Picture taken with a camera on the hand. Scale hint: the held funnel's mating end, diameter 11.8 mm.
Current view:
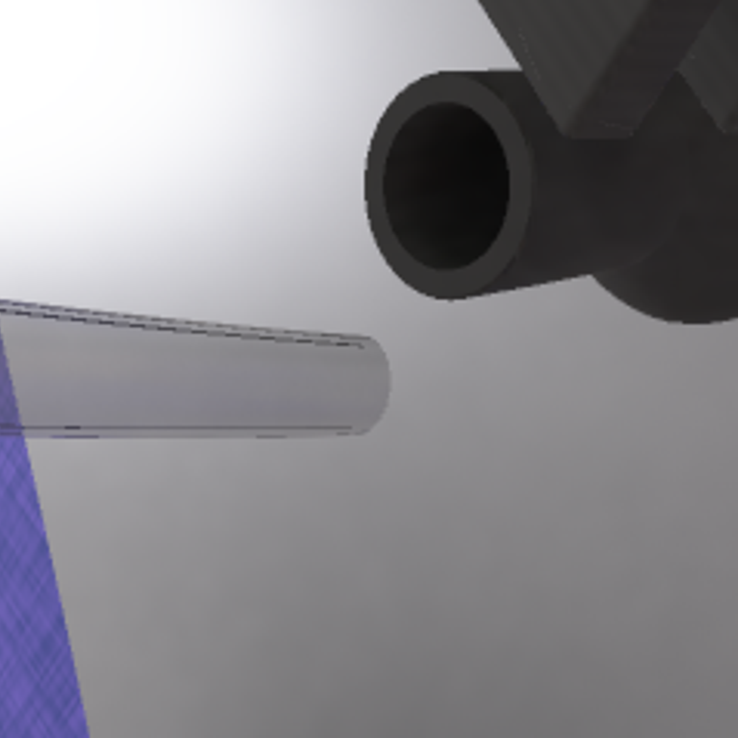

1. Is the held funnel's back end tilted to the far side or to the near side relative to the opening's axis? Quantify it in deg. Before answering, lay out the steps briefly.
If it were straight, the held funnel would be seen about 43° from end-on
It's seen about 50° from end-on
Its back end leans 50 - 43 = 7° to the far side, so its leading end points to the near side
Answer: Far side, 7°
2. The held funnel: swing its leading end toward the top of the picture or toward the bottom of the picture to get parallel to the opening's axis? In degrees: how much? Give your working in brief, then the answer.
Leading end at (358, 385)
30 mm back along its center line: (85, 374)
If it were straight, that would be at (110, 430)
The difference has a component of 56.5 px toward the top of the picture
At about 11.8 px/mm, that's 56.5 / 11.8 = 4.8 mm
Its back end leans asin(4.8 / 30) = 9° that way, so its leading end points toward the bottom of the picture
Answer: Up, 9°
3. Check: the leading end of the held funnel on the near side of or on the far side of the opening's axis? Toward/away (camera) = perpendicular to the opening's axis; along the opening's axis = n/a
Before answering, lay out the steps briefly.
Leading end at (358, 385), opening at (444, 186)
Gap along the axis ≈ 27.3 mm
Pushed straight in, it lands at (527, 348)
Its miss has a component of 65.4 px to the near side
Scale that way ≈ 7.12 px/mm
Offset = 65.4 / 7.12 = 9.2 mm
Answer: Near side
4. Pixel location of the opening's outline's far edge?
(383, 198)
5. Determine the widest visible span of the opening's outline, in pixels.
168 px
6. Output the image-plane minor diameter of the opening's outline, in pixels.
126 px
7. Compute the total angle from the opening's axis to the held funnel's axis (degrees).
12°
